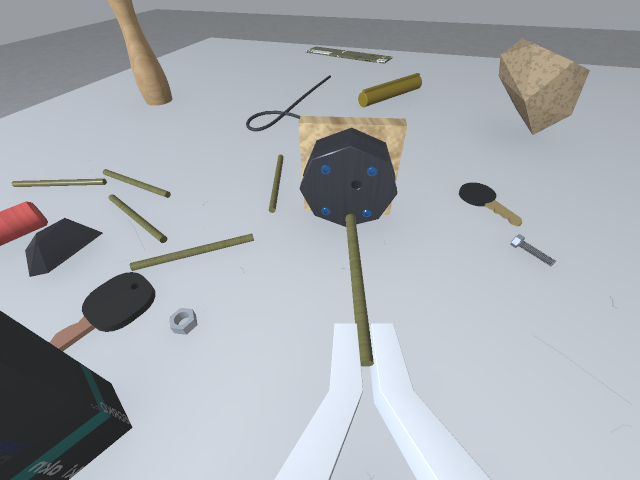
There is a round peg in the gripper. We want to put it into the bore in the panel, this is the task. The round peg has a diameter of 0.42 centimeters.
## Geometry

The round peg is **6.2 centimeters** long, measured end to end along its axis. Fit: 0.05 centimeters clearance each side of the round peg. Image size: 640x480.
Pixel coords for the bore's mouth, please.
[356, 184]

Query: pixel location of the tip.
[350, 217]

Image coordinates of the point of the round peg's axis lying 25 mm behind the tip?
[355, 262]

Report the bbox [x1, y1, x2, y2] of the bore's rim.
[351, 180, 362, 189]

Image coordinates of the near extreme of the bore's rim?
[356, 180]

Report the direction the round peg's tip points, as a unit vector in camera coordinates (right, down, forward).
[0.00, -0.72, 0.70]

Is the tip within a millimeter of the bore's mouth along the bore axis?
No

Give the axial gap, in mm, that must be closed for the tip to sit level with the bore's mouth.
23.0 mm

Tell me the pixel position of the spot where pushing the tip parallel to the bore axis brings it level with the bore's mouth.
[351, 186]

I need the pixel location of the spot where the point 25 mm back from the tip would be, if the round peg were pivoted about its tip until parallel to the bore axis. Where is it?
[348, 262]

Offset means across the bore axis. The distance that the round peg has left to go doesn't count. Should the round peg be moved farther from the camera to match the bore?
No

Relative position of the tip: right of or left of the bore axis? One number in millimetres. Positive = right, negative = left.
-2.2

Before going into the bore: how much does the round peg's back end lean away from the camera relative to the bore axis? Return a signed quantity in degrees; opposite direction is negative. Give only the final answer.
0

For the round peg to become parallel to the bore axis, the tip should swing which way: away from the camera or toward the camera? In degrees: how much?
0 degrees

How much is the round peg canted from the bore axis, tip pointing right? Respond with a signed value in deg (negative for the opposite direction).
-6
